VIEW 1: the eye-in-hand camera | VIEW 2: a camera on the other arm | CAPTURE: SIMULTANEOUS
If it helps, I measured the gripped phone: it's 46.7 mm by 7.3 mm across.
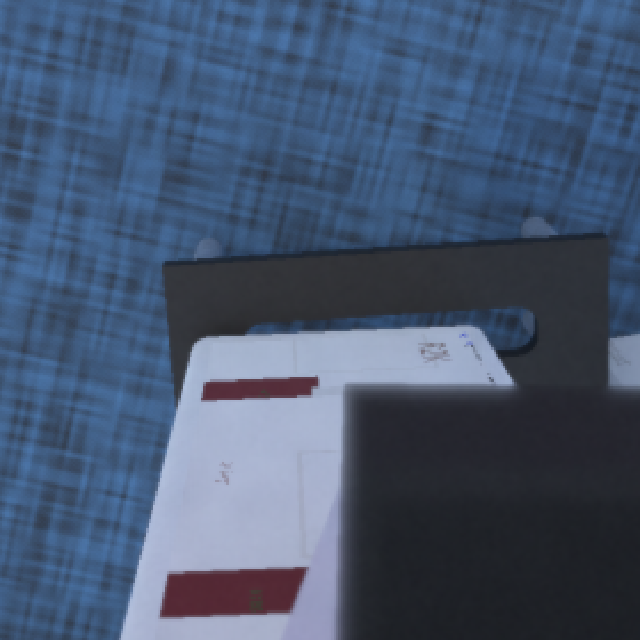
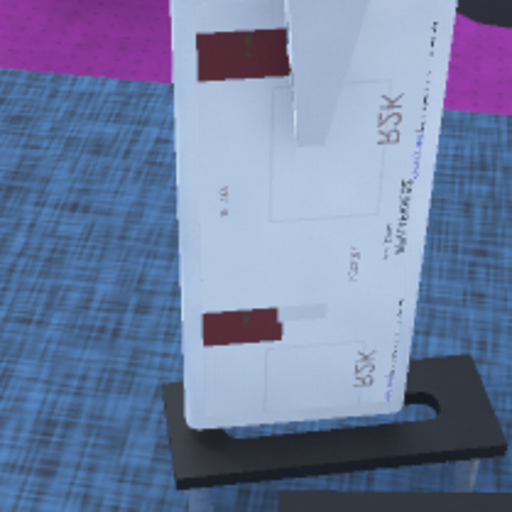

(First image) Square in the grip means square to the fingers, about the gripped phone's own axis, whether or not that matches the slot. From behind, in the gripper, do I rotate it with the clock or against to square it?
with
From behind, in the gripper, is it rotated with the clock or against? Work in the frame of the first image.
against
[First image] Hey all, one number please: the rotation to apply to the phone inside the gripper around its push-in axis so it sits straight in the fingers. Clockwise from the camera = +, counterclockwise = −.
3.5°
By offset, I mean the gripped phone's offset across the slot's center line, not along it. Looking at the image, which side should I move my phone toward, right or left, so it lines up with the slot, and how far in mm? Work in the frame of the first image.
Right, 8.5 mm
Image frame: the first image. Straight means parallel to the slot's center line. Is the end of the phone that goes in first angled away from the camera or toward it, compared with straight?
away
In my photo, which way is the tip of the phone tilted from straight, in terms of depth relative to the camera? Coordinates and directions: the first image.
Away from the camera
